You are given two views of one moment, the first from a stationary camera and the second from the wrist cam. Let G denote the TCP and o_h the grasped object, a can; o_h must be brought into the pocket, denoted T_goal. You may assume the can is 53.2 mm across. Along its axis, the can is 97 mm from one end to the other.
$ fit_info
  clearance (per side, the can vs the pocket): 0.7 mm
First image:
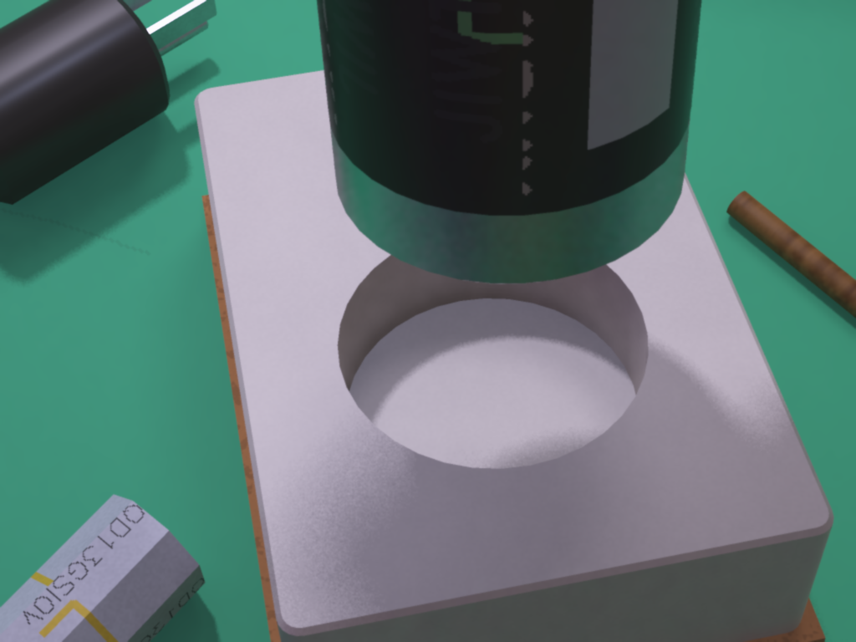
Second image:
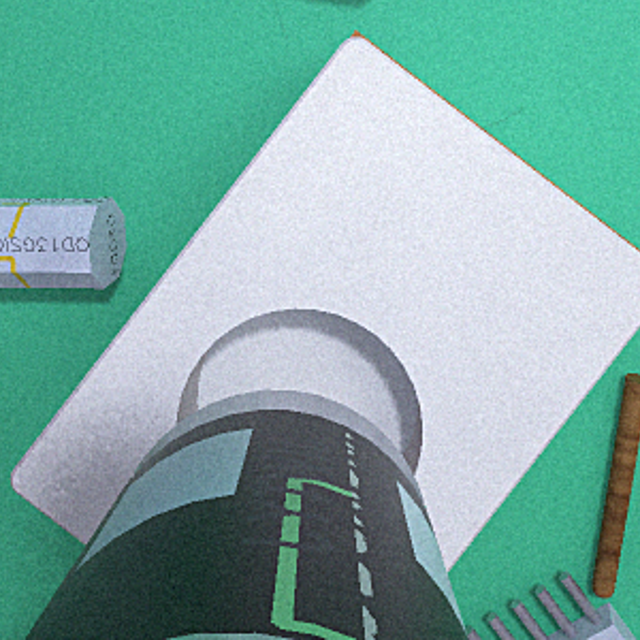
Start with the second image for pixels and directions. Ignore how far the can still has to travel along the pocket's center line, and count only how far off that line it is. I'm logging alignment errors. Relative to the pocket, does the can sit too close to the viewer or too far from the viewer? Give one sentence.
It sits too far from the viewer.
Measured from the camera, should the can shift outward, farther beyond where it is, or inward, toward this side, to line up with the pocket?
Inward
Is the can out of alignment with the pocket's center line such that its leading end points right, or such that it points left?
left
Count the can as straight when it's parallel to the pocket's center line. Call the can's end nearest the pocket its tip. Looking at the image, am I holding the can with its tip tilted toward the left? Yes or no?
Yes
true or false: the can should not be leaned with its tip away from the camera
true
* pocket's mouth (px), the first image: (492, 339)
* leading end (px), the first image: (508, 175)
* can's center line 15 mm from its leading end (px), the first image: (508, 95)
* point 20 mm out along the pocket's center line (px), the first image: (493, 264)
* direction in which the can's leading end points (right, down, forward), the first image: [0.04, 0.71, 0.70]
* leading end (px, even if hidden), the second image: (273, 546)
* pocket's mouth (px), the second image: (299, 431)
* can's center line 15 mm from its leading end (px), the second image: (267, 590)
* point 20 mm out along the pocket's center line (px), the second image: (288, 470)
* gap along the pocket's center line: 43 mm
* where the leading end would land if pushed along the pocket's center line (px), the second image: (299, 445)
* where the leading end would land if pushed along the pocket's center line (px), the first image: (505, 347)
